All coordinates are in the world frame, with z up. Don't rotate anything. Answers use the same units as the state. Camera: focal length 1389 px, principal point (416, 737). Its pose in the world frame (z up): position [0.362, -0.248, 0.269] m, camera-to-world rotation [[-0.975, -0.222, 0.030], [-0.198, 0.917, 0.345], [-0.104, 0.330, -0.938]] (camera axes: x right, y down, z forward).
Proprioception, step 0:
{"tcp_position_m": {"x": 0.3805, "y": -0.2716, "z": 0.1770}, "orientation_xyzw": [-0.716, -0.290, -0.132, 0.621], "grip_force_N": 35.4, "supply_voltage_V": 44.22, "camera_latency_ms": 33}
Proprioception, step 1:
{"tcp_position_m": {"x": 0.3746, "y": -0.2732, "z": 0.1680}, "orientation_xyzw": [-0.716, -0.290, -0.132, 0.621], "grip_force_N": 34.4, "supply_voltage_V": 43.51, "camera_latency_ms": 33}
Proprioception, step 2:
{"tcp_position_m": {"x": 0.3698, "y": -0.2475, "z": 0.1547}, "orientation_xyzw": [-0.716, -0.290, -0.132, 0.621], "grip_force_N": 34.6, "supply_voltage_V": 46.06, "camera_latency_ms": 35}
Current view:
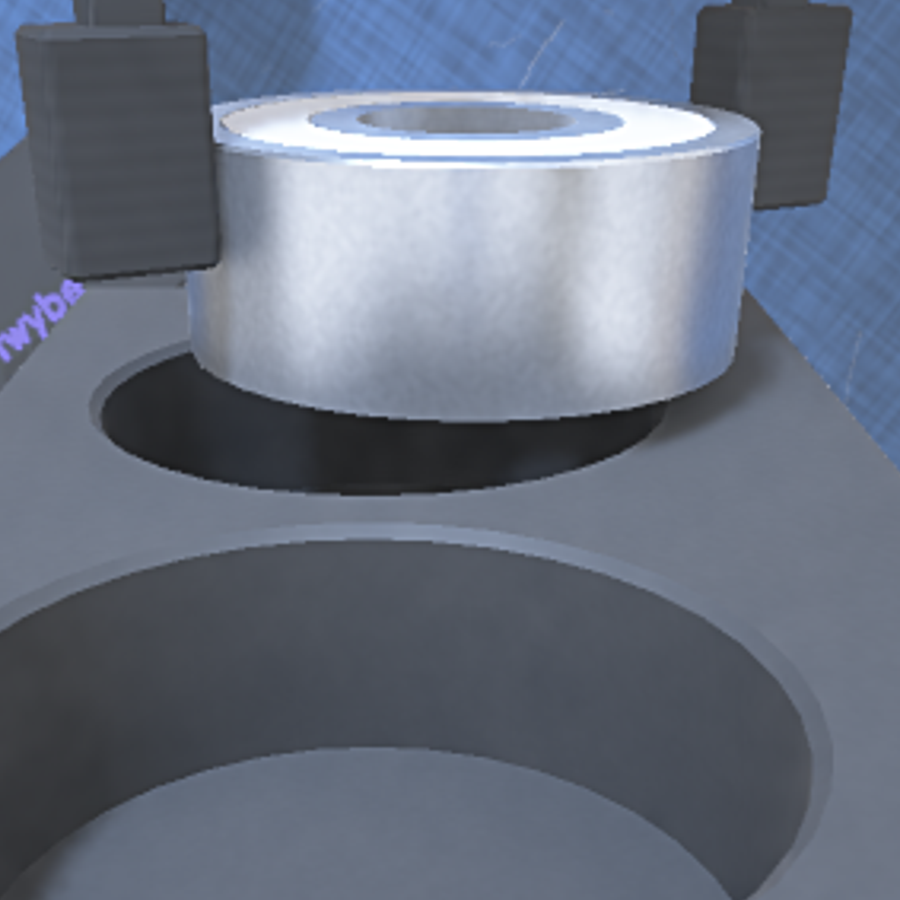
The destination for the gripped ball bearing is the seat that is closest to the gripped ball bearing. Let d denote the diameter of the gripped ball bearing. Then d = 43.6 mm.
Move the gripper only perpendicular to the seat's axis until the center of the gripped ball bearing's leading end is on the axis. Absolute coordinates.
{"x": 0.3759, "y": -0.2456, "z": 0.1587}
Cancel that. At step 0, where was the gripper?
{"x": 0.3805, "y": -0.2716, "z": 0.1770}
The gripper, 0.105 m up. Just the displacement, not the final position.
{"x": 0.0000, "y": 0.0000, "z": 0.1050}
